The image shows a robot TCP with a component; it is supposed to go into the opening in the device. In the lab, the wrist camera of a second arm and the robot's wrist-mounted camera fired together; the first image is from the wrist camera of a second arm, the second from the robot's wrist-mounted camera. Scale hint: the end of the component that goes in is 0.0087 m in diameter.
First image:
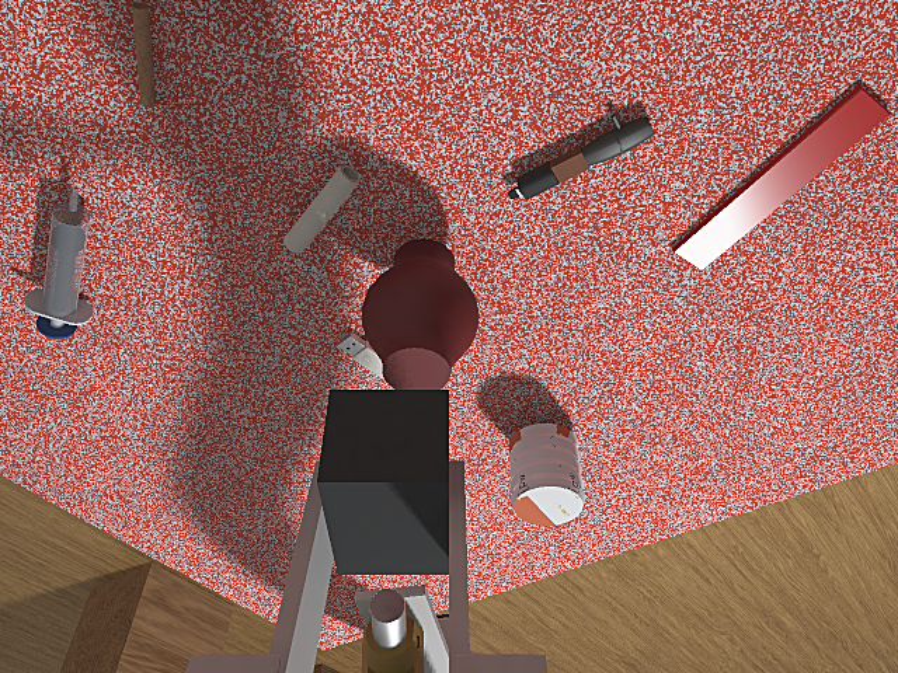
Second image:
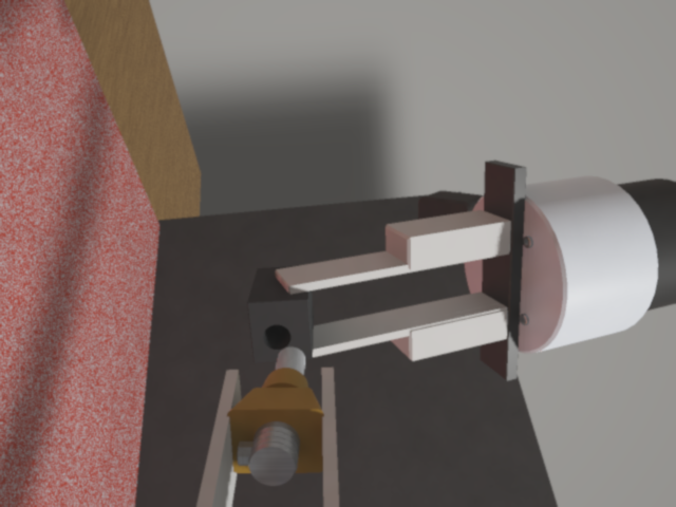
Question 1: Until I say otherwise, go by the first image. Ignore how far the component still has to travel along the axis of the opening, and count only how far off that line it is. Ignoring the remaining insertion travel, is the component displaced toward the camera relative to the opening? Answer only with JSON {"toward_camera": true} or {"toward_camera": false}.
{"toward_camera": true}

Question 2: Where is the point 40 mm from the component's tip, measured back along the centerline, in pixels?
[392, 663]

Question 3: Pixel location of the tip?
[387, 606]

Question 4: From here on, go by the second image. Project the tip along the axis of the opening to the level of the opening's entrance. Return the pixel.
[295, 322]

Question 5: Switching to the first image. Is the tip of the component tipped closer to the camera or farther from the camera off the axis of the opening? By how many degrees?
Closer, 2°

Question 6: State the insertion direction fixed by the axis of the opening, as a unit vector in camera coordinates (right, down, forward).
[0.00, -0.69, -0.73]

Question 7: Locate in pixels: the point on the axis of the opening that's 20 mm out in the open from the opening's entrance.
[409, 566]

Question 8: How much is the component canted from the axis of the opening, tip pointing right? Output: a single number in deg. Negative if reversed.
1

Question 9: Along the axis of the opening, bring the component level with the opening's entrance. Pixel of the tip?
[380, 552]

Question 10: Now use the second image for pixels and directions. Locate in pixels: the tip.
[291, 359]

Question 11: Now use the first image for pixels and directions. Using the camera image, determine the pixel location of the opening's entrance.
[405, 524]

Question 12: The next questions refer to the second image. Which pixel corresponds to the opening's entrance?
[277, 337]

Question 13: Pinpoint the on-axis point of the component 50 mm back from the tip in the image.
[273, 460]
